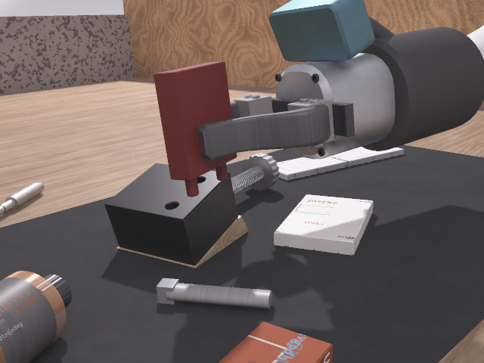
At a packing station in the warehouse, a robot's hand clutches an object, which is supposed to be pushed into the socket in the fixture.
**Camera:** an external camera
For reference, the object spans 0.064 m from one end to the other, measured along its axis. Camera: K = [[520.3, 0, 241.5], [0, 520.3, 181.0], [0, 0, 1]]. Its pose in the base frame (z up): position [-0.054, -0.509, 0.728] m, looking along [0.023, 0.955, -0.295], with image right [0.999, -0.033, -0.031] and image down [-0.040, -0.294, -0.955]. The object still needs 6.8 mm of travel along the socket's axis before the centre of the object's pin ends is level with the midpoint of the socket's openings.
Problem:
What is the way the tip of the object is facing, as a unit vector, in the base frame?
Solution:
[0.09, -0.01, -1.00]
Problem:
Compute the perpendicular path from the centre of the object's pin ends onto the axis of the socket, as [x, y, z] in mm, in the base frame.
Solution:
[-14.3, 10.2, 0.3]
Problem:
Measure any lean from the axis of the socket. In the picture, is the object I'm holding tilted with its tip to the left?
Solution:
Yes
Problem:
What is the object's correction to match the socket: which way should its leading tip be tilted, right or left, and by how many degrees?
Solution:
Right, 4.6 degrees
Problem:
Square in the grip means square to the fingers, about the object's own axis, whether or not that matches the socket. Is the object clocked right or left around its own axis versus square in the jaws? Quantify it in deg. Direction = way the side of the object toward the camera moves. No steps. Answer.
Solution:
24.6° right
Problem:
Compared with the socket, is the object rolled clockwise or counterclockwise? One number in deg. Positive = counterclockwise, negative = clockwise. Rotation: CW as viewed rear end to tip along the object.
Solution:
-0.6
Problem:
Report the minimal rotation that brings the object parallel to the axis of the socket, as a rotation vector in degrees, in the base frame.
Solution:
[13, -3, 1]
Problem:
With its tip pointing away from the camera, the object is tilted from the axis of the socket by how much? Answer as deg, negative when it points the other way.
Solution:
-12.9
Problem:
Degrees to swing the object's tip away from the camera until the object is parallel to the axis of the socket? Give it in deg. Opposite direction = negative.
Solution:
12.9
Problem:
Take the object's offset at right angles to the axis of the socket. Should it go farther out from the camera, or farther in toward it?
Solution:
Farther out from the camera, 12 mm.
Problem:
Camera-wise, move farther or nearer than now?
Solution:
Farther
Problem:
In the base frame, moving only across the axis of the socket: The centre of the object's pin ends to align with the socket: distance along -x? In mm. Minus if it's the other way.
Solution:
14
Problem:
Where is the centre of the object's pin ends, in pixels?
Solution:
[208, 186]
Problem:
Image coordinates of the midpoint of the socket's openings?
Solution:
[186, 192]
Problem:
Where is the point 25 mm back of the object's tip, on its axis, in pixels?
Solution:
[201, 142]
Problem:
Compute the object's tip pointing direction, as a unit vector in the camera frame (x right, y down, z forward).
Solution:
[0.12, 0.95, 0.28]
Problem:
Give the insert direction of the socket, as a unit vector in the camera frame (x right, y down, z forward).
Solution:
[0.16, 0.85, 0.50]
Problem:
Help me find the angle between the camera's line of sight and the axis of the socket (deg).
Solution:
60.4
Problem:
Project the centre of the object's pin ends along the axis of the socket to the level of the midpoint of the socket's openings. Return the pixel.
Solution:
[210, 197]
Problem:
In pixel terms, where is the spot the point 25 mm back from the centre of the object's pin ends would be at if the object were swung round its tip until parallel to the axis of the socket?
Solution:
[199, 145]
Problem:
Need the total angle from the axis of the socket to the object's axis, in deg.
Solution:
13.6
